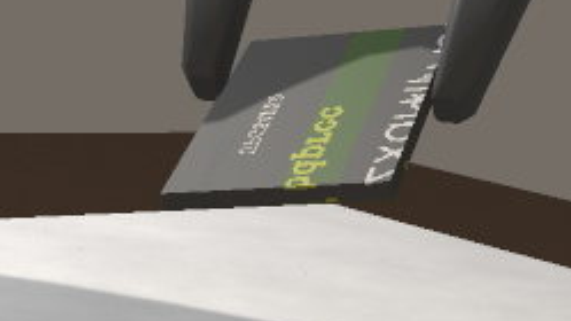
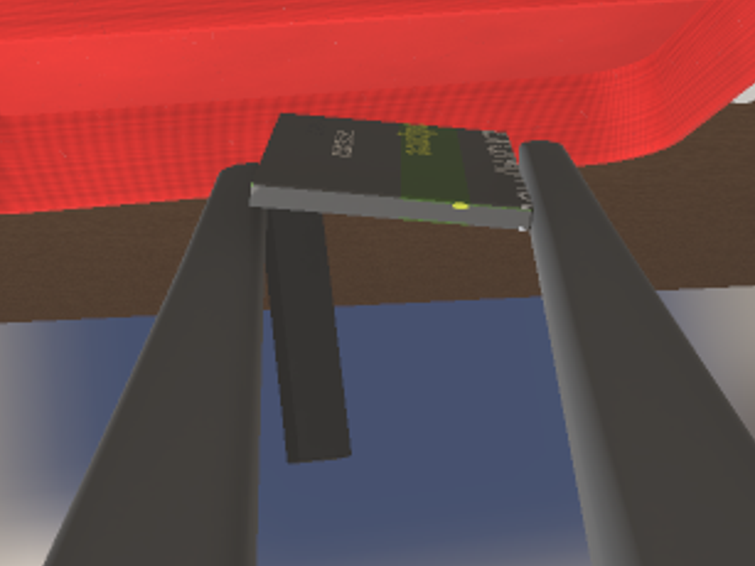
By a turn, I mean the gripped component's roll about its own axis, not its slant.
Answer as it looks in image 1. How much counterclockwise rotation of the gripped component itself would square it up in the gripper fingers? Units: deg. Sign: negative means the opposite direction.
-9
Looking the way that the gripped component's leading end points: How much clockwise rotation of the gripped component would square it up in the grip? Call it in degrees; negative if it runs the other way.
-9
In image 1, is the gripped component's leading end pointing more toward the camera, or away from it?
toward
